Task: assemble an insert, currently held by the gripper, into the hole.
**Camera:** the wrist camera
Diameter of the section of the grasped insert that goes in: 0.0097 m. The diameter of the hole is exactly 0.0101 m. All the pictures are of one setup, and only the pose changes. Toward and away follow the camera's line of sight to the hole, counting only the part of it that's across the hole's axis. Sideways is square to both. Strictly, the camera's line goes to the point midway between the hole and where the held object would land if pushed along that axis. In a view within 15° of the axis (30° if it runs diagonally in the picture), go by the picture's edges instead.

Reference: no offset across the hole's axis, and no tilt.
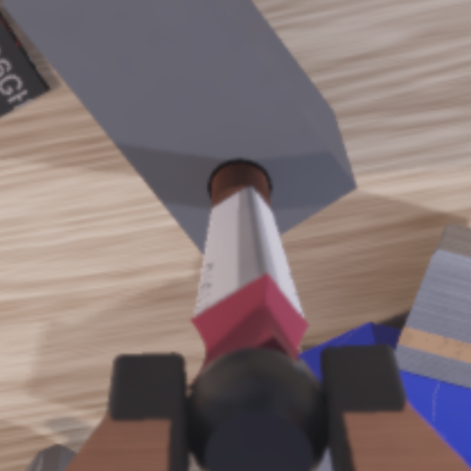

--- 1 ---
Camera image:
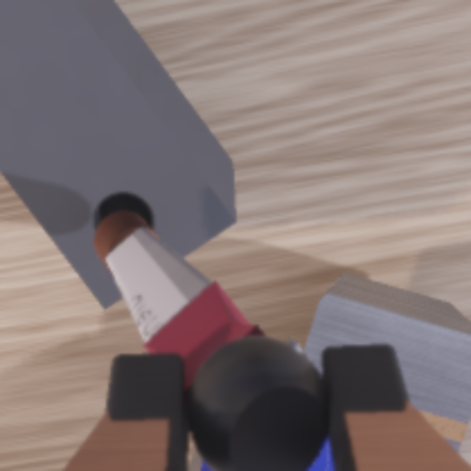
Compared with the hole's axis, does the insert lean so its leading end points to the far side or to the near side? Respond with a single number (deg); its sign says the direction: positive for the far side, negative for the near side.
+7
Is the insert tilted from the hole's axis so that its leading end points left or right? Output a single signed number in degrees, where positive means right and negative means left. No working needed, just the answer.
-21
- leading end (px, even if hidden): (120, 237)

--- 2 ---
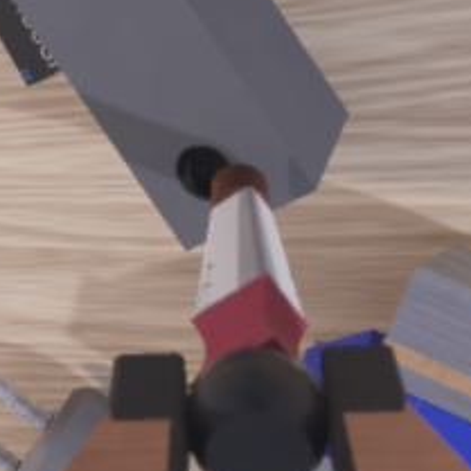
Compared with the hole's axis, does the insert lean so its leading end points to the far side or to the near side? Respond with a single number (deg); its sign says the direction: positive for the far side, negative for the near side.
+10
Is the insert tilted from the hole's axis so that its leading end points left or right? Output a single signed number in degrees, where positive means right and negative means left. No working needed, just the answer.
-15
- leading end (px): (239, 187)

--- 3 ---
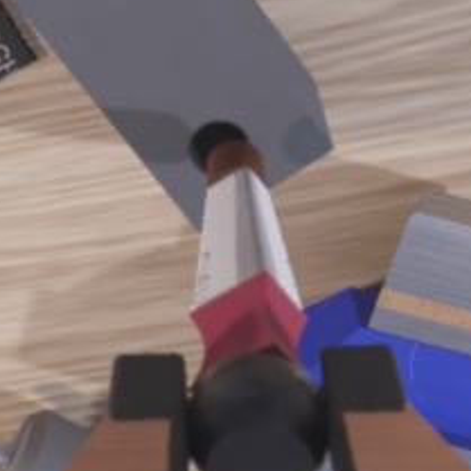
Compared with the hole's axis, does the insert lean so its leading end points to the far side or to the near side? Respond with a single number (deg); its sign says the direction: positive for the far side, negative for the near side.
-5
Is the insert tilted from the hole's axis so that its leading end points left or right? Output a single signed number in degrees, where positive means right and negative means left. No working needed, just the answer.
-1
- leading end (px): (235, 163)

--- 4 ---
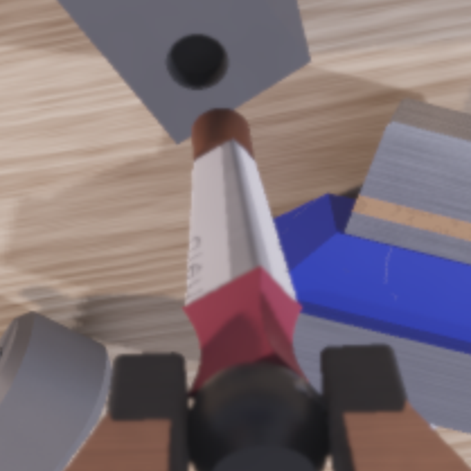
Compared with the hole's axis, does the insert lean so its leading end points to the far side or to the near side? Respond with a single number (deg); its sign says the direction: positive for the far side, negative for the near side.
-8
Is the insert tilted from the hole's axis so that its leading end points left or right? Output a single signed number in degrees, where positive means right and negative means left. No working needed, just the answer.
-3
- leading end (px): (220, 130)

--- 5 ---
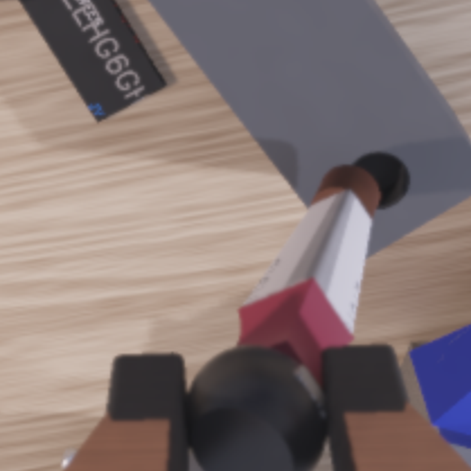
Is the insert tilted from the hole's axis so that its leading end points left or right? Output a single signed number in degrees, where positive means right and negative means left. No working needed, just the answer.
+19
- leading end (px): (350, 190)

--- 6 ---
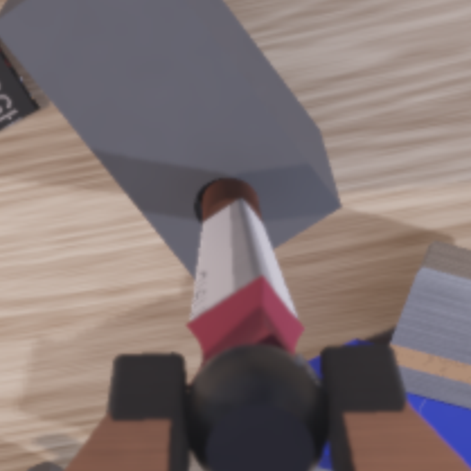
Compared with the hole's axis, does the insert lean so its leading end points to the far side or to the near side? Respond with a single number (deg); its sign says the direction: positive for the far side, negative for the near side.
+3
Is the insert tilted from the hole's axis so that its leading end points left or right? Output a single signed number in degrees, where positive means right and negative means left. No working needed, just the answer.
-1
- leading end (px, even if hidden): (230, 203)

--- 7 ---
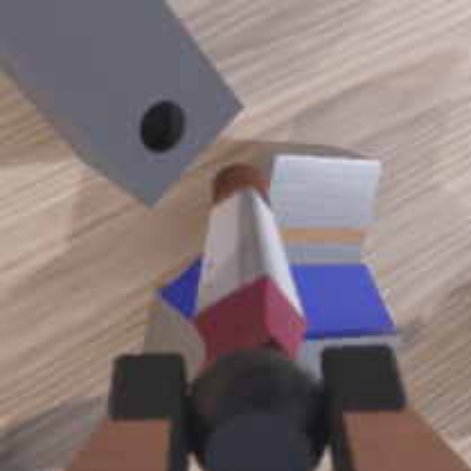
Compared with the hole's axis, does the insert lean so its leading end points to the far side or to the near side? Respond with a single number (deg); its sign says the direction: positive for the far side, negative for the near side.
+25
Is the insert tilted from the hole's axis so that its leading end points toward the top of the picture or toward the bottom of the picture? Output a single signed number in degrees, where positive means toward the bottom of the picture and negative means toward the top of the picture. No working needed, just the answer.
-23
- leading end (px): (239, 187)
